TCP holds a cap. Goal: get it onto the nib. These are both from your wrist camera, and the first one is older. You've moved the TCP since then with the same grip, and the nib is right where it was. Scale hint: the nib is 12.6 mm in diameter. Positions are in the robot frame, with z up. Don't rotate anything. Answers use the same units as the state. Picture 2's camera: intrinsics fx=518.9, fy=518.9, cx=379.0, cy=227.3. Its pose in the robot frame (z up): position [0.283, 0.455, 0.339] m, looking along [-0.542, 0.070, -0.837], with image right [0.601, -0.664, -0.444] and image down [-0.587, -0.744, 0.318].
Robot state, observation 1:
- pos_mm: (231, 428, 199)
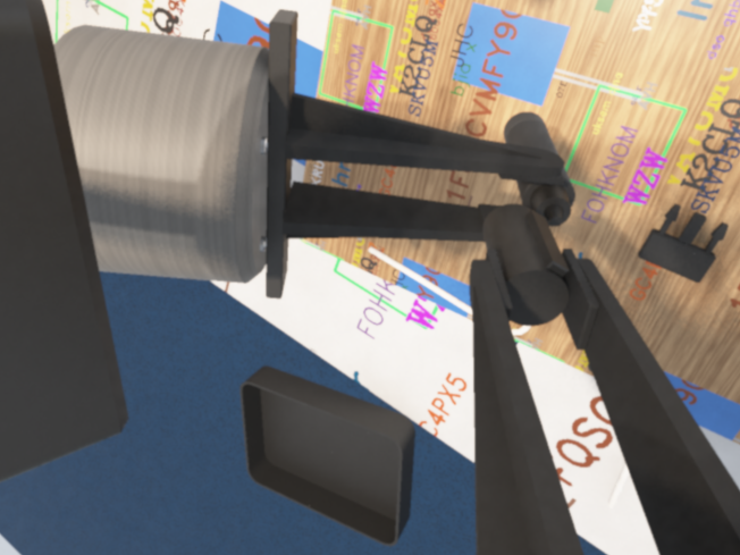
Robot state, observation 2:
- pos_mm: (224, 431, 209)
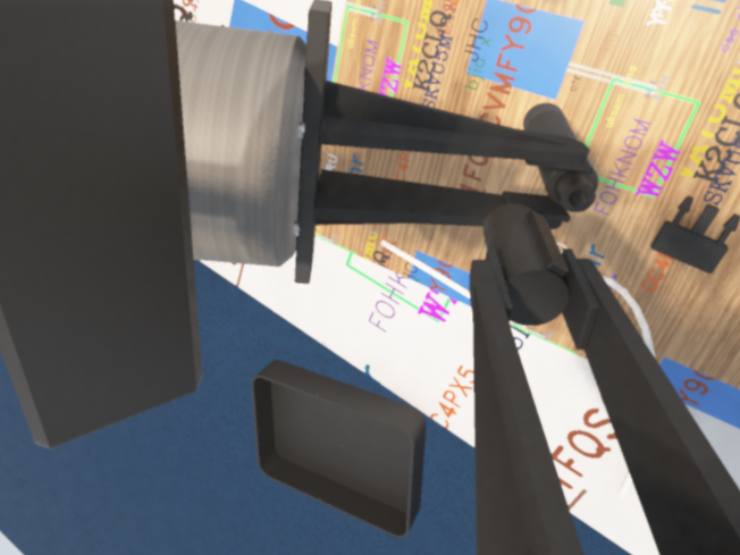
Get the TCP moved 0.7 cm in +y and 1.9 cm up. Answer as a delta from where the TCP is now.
(0, 7, 19)
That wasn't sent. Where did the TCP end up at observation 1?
(231, 428, 199)
